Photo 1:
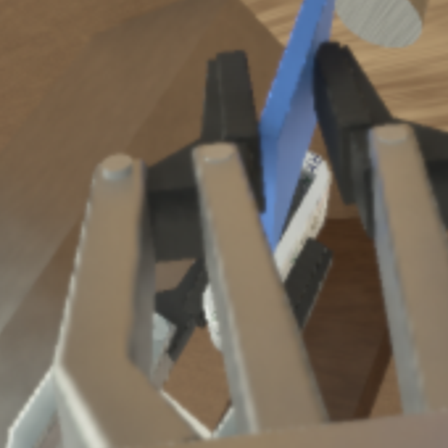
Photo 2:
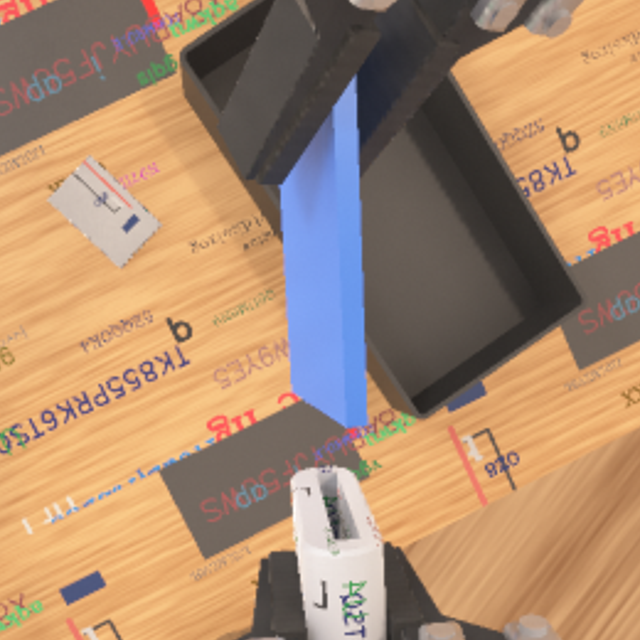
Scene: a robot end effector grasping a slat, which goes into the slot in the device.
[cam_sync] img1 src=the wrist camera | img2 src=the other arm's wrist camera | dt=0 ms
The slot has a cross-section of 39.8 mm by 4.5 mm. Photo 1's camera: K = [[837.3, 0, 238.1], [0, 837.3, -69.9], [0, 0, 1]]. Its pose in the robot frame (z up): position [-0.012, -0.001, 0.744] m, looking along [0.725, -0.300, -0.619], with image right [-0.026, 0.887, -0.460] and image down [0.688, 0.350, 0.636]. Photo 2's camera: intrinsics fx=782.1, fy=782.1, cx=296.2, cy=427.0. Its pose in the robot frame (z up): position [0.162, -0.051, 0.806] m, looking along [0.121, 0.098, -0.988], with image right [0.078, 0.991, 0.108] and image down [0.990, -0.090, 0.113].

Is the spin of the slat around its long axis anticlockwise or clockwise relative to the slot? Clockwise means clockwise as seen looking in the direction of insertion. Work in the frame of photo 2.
Anticlockwise
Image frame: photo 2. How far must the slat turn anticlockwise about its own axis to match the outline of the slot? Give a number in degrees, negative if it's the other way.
-11.5
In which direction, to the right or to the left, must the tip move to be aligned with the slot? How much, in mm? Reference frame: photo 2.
Right, 1.0 mm
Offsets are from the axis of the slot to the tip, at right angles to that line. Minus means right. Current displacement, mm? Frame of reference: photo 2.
1.0 mm
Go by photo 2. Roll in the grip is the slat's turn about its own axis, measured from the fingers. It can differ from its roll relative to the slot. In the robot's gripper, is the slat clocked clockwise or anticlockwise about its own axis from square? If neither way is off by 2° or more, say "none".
Clockwise
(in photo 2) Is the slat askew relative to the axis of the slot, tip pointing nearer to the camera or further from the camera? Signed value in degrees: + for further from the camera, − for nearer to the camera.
-0.6
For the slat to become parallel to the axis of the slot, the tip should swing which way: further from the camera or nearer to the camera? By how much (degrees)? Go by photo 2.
Further, 0.6°
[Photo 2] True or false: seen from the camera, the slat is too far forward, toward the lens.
False
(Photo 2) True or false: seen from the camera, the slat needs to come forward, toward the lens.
True
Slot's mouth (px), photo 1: (272, 236)
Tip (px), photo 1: (288, 183)
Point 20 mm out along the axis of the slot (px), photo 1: (273, 208)
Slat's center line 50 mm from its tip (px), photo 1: (297, 87)
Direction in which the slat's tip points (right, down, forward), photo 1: [0.01, 0.61, 0.79]
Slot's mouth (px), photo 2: (335, 501)
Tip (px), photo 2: (325, 407)
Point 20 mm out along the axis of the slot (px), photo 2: (329, 401)
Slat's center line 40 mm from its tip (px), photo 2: (315, 198)
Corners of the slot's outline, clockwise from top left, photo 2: (315, 473), (336, 471), (360, 538), (334, 540)
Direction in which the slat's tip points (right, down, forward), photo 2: [0.05, 0.97, 0.22]
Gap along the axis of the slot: 17.2 mm
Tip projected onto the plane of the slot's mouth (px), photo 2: (330, 489)
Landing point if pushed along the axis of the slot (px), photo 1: (287, 208)
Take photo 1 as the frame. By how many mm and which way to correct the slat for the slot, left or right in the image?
3.4 mm left
